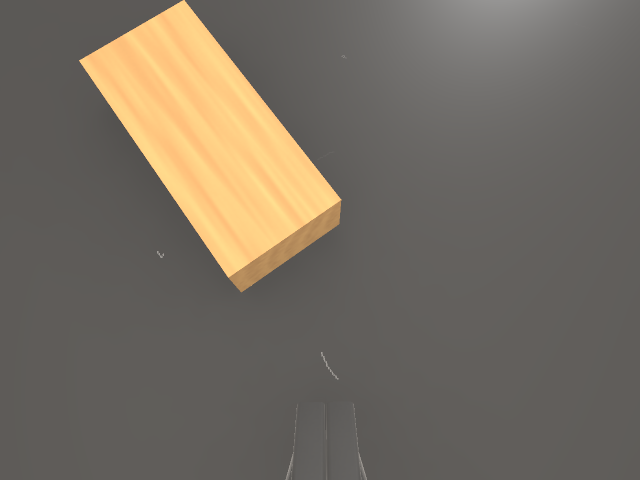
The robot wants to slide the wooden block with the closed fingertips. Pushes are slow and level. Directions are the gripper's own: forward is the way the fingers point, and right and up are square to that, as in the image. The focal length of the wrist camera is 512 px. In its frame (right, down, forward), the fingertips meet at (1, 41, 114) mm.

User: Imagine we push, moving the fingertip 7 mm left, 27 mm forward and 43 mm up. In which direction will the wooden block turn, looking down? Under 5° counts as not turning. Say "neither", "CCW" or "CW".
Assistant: CCW

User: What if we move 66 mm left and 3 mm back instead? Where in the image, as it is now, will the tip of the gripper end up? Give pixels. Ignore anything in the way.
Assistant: (19, 439)
